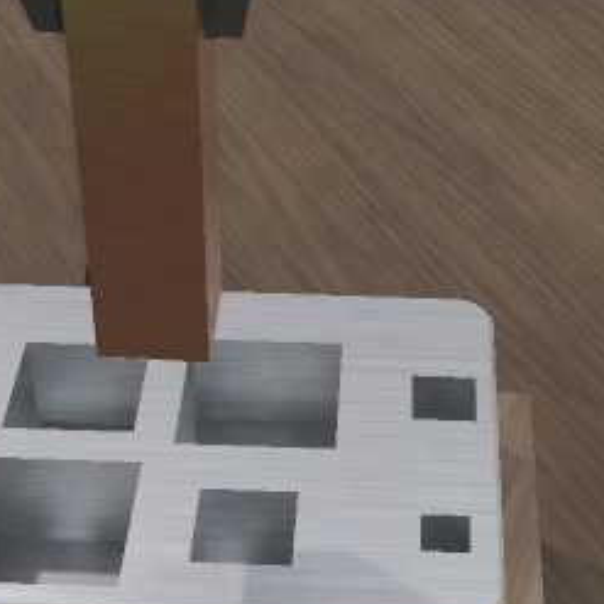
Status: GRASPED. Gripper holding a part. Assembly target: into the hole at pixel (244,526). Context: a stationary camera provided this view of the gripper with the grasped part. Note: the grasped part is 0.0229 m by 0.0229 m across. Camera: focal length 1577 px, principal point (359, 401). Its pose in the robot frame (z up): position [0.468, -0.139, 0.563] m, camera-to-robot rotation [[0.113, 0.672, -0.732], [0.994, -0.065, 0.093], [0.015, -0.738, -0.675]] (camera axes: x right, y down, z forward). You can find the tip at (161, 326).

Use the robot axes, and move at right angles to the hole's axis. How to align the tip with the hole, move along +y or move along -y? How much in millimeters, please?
+y, 15 mm
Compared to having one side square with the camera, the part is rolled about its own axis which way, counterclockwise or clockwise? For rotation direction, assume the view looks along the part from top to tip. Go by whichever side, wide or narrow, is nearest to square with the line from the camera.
clockwise
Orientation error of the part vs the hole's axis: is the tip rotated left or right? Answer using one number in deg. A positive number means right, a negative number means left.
-1.2
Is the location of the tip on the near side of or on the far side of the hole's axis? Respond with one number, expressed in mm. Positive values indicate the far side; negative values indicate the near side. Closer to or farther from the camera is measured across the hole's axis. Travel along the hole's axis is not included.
7
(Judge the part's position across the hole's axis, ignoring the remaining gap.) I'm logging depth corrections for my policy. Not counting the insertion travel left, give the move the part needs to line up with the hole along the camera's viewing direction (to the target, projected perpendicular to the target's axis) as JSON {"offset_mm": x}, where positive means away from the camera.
{"offset_mm": -7}
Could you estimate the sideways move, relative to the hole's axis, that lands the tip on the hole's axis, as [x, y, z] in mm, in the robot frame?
[7.2, 15.2, 0.0]
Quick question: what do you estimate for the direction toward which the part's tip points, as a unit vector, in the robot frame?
[0.00, -0.02, -1.00]
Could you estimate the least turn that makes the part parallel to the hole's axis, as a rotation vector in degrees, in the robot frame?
[1, 0, 0]
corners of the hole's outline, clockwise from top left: (200, 488), (298, 491), (291, 565), (188, 562)
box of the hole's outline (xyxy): [188, 488, 298, 565]
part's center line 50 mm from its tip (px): (148, 121)
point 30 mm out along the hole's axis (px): (240, 431)
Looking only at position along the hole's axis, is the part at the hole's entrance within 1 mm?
no
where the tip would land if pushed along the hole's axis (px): (177, 508)
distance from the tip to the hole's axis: 17 mm
